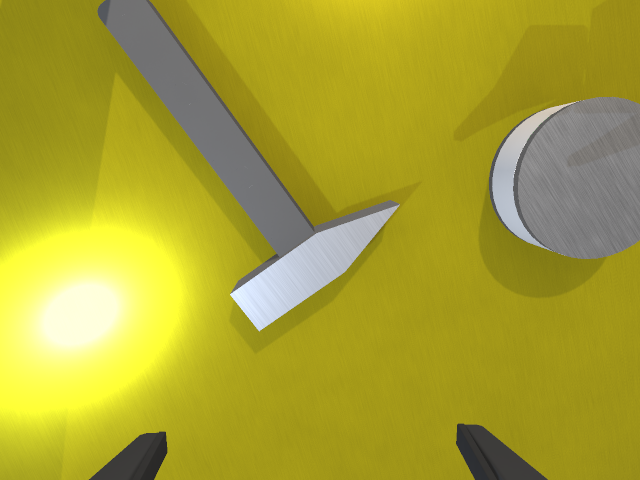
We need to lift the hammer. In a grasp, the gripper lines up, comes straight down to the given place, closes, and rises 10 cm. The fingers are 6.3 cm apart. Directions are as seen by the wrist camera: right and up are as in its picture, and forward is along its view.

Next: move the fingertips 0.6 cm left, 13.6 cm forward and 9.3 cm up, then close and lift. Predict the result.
A finger hits the hammer on the way in.

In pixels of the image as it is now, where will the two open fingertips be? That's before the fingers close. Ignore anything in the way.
(249, 149) and (362, 148)

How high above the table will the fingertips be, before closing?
1.7 cm
